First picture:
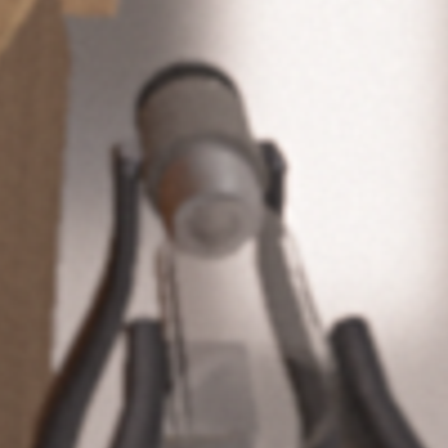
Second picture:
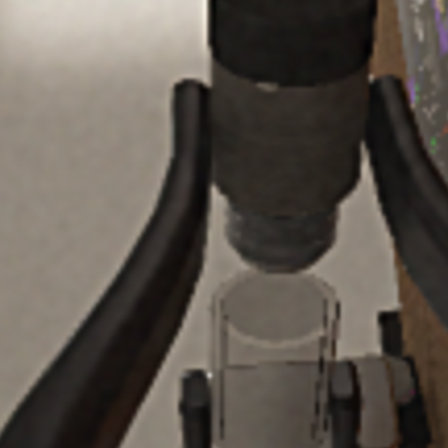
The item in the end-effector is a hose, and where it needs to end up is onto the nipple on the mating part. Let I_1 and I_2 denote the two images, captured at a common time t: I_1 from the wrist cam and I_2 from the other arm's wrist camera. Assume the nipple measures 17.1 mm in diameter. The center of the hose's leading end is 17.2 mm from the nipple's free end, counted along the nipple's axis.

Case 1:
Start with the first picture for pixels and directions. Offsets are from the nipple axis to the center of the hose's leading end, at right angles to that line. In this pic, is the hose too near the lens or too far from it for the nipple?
Too near

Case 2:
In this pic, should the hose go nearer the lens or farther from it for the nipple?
Farther

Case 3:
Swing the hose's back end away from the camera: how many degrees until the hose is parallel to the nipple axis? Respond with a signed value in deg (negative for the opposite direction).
0
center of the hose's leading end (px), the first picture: (227, 261)
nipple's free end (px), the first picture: (214, 226)
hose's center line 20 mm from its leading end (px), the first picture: (243, 345)
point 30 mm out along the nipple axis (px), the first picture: (238, 337)
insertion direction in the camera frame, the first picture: [-0.07, -0.32, 0.94]
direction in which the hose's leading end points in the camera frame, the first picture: [-0.06, -0.33, 0.94]
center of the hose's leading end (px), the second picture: (275, 305)
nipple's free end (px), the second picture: (280, 246)
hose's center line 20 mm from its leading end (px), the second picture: (271, 383)
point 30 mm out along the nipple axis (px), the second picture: (271, 374)
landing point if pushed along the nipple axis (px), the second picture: (280, 227)
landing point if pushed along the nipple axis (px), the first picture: (213, 202)

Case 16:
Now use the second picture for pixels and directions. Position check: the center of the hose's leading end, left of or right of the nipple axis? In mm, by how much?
0.2 mm left

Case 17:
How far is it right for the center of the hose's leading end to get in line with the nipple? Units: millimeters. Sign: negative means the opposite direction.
0.2
